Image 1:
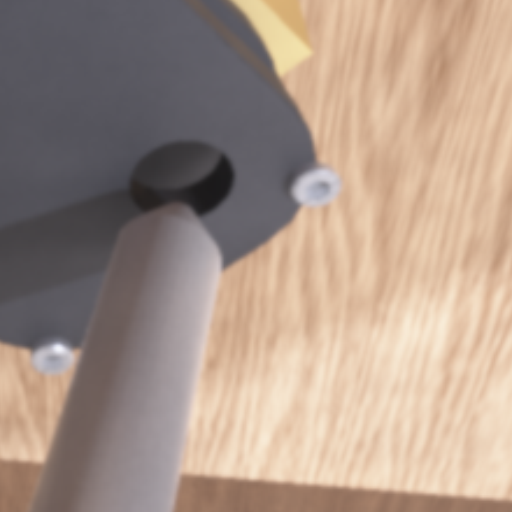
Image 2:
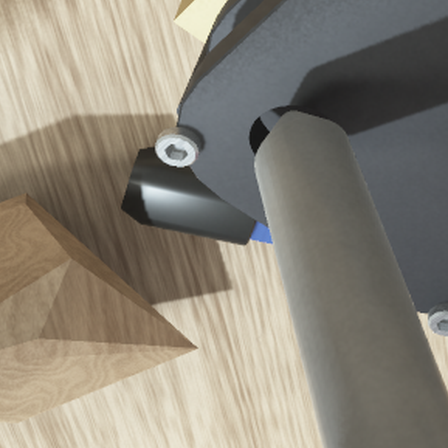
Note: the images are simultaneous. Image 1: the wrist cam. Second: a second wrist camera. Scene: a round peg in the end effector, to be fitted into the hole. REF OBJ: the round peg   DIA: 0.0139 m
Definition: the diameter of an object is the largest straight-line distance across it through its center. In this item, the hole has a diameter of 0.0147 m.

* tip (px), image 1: (179, 213)
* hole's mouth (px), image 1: (181, 182)
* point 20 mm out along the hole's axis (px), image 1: (215, 290)
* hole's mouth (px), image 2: (296, 141)
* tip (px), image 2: (291, 121)
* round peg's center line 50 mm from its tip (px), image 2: (383, 410)
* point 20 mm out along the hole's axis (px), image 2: (271, 244)
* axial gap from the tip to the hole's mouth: 0.9 mm
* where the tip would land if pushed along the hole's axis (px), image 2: (292, 117)
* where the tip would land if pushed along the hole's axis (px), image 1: (178, 209)

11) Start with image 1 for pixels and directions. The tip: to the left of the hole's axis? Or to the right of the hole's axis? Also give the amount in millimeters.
left, 1.6 mm

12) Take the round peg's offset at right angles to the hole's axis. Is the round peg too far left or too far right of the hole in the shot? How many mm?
Left, 1.6 mm

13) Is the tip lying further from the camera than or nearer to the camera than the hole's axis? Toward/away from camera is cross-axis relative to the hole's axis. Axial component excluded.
further

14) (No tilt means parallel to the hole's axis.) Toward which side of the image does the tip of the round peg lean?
Right

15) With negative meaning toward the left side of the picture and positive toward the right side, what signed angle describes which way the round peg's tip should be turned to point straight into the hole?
-20.5°

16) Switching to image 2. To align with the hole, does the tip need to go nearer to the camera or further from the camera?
further

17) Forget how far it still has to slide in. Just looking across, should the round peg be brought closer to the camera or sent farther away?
farther away
